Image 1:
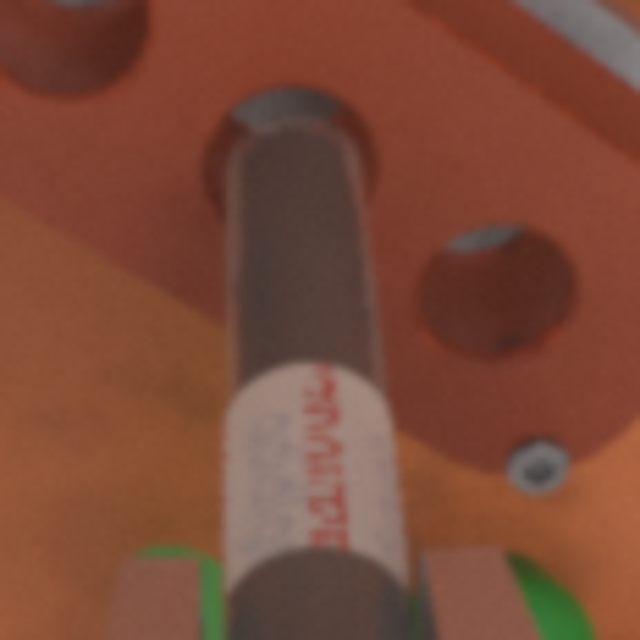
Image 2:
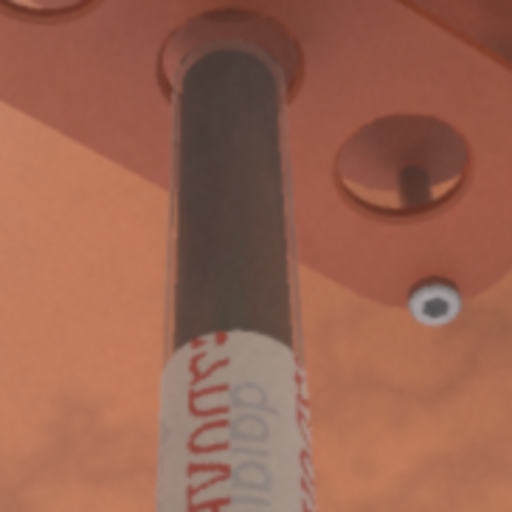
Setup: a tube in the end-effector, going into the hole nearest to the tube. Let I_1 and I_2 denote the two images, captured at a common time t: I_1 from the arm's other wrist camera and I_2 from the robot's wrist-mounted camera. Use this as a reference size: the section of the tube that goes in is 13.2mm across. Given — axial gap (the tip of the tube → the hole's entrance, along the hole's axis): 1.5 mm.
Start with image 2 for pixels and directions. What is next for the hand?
It's lined up and straight, so push it straight in.
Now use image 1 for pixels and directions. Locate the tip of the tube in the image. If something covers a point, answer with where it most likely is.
x=293, y=171
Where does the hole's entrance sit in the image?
x=290, y=168
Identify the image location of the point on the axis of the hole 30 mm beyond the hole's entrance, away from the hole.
x=298, y=330
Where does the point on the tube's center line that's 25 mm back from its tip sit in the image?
x=300, y=304
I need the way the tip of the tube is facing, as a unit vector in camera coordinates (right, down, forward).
[0.02, -0.65, 0.76]
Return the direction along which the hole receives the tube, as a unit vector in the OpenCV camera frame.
[0.02, -0.65, 0.76]
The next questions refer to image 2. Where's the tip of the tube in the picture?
x=228, y=79
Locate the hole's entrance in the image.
x=230, y=69
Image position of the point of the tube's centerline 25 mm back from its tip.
x=231, y=231
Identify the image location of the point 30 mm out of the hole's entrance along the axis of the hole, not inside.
x=234, y=252
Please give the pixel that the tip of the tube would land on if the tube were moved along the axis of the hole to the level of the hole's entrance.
x=228, y=72
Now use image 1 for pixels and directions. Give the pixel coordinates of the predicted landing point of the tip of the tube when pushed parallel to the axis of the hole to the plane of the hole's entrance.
x=293, y=164
